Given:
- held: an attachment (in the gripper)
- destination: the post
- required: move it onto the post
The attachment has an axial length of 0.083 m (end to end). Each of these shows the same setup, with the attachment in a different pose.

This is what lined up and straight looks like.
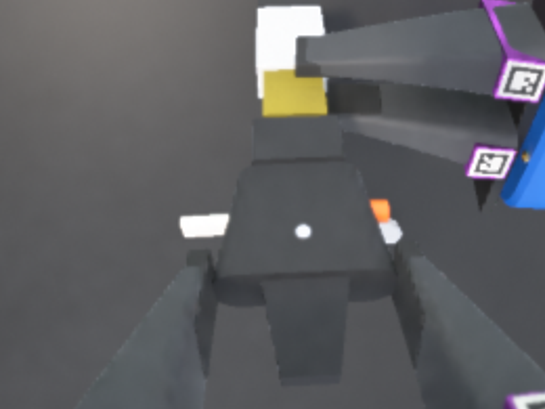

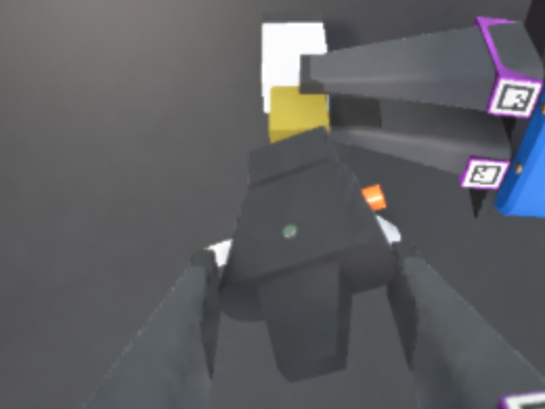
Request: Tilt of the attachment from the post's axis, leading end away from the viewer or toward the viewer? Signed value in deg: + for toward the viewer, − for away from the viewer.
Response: -11

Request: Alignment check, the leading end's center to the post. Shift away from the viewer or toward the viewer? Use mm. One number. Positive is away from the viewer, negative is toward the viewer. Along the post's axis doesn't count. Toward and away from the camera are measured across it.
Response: +0.9

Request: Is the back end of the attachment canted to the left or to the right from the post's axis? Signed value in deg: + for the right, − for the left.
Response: +1
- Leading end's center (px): [295, 157]
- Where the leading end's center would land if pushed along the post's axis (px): [294, 139]
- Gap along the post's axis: 9.0 mm

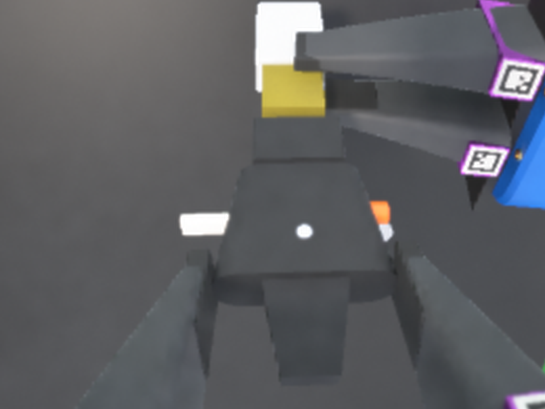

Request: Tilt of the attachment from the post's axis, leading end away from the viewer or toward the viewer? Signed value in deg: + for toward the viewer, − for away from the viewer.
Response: 0

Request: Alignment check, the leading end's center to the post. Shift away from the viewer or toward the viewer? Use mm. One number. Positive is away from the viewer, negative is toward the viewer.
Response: +0.1

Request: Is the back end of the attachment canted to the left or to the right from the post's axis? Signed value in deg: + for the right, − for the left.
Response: 0
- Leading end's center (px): [296, 136]
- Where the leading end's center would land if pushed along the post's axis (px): [295, 118]
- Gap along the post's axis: 8.5 mm

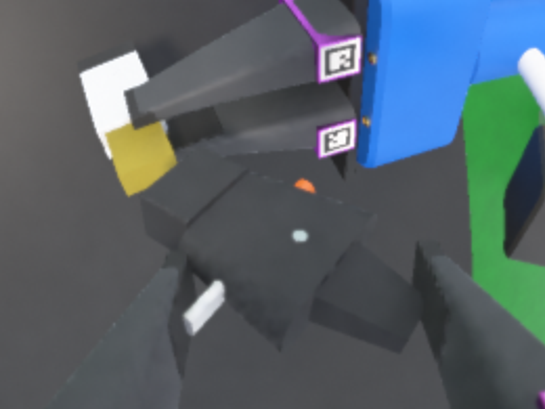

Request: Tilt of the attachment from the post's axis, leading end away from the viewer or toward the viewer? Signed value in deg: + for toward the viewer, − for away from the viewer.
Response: +2

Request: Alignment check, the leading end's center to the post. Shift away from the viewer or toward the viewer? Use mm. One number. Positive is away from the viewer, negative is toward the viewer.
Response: +14.6

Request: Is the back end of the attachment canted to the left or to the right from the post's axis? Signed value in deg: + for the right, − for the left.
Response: +31
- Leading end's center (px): [173, 189]
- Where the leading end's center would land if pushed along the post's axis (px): [153, 142]
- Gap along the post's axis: 23.2 mm

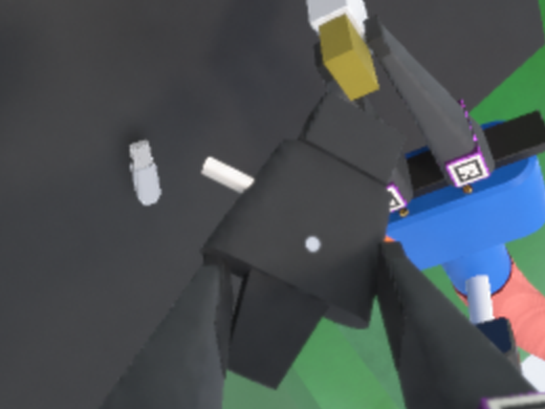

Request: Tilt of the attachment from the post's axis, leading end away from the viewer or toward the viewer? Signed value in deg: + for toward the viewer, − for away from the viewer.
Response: +7

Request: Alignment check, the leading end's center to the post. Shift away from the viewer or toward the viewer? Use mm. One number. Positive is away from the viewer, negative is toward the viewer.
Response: +4.4

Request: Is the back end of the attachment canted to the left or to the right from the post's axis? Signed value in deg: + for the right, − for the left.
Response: -27
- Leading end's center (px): [356, 125]
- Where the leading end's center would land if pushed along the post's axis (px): [345, 67]
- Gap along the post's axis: 30.2 mm

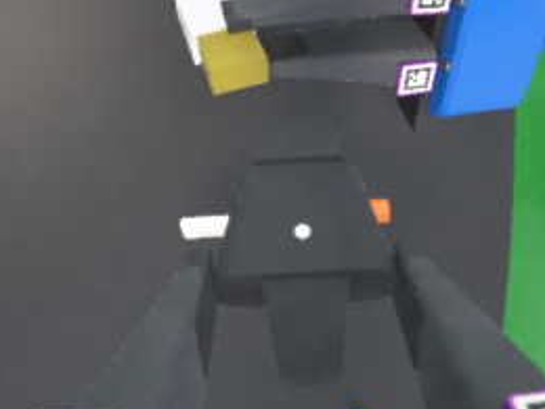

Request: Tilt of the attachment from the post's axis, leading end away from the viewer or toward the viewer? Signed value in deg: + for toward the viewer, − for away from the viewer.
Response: -5

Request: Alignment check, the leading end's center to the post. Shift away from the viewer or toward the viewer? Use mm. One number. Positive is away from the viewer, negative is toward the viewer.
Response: -6.8

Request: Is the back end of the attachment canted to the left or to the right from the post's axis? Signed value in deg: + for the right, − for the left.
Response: -16
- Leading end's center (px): [296, 136]
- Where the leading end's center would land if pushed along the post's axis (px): [267, 78]
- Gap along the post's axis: 32.5 mm

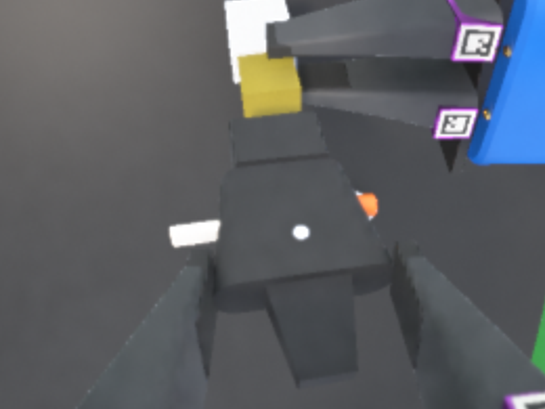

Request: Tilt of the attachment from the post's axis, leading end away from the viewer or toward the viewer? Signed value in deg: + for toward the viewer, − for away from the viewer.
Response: +3

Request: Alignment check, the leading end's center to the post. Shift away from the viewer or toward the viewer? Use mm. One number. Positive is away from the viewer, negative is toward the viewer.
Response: +6.2

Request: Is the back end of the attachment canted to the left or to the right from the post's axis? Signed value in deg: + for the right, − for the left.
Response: +2
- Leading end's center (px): [271, 134]
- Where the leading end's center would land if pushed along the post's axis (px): [264, 91]
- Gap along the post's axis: 22.2 mm

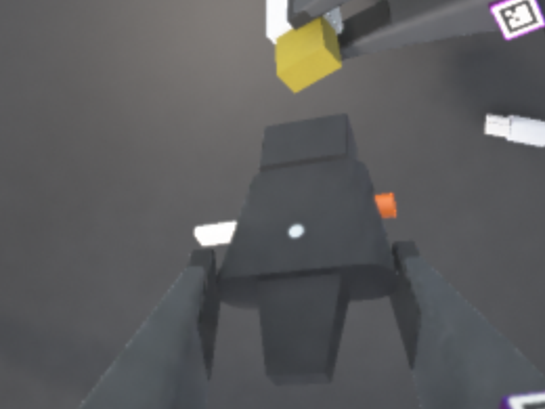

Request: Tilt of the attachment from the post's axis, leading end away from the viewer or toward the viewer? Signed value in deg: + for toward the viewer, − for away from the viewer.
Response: -2

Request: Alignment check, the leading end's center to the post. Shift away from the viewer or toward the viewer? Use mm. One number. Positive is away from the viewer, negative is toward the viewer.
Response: -6.0

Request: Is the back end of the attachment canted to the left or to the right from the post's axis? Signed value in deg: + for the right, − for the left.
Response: -5
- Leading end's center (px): [311, 139]
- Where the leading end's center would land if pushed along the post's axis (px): [307, 83]
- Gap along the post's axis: 30.0 mm
